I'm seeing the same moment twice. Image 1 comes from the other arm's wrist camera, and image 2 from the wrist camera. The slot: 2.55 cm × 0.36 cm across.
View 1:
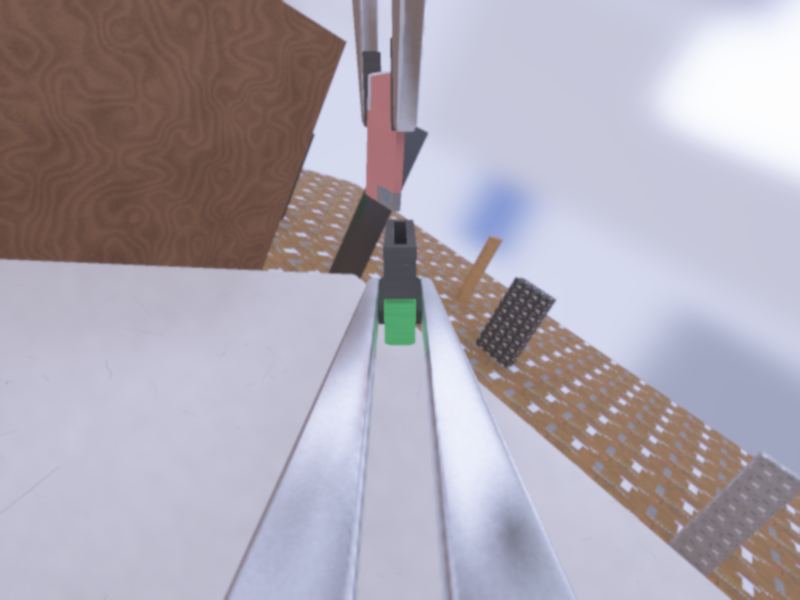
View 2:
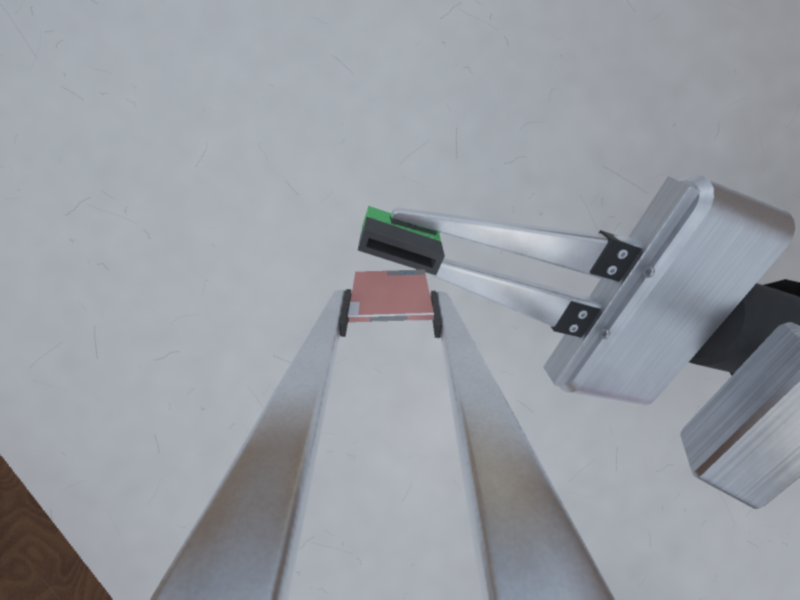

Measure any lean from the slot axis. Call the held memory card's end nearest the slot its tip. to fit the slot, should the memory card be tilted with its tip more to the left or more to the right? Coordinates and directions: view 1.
right
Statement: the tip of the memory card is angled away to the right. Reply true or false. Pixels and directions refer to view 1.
false
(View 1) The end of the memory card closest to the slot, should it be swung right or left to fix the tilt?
It should be swung right.
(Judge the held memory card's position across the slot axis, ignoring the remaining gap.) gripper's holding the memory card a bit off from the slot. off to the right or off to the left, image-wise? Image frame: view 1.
to the left
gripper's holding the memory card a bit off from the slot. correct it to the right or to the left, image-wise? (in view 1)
to the right
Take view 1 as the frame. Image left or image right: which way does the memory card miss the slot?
Image left
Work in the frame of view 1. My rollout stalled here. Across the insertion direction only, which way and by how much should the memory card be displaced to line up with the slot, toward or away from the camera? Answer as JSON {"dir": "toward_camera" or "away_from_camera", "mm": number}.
{"dir": "toward_camera", "mm": 2.5}
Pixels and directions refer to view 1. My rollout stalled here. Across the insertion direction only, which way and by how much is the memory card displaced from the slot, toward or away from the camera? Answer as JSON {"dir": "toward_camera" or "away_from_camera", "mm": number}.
{"dir": "away_from_camera", "mm": 2.5}
